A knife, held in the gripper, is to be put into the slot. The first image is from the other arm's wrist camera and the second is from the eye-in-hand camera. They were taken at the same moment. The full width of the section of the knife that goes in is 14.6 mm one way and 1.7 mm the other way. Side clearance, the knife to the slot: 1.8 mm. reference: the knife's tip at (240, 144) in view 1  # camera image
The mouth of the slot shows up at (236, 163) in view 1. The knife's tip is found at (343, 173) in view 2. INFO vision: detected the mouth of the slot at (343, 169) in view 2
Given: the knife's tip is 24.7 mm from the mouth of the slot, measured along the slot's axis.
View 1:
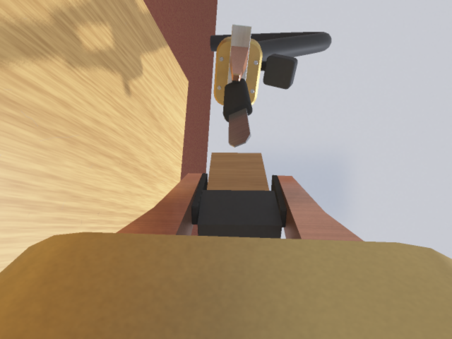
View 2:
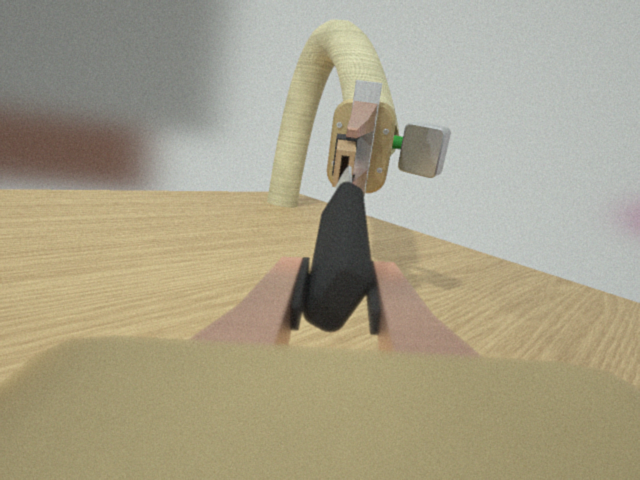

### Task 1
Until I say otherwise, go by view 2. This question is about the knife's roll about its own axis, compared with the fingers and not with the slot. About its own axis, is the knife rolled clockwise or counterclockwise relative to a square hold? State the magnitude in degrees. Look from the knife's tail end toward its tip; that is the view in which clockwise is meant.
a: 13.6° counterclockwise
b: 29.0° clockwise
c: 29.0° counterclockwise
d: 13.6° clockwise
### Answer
b
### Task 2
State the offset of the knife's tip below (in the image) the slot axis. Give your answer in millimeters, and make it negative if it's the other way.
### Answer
-2.8
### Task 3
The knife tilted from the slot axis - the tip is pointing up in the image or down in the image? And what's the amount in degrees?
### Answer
0.0°
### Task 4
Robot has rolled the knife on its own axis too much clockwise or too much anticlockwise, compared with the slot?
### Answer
clockwise
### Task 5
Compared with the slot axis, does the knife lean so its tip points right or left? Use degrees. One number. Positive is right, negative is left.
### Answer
0.0
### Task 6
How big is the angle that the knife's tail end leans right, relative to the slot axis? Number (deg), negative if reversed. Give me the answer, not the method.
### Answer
0.0
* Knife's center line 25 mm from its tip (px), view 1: (239, 129)
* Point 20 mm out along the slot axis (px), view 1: (235, 147)
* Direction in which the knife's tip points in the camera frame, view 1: [0.00, 0.47, -0.88]
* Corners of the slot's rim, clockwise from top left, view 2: (341, 155), (349, 156), (346, 183), (338, 182)
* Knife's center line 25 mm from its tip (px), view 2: (343, 184)
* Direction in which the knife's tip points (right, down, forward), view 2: [0.06, -0.37, 0.93]
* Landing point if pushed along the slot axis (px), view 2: (344, 165)
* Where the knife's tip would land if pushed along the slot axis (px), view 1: (241, 163)
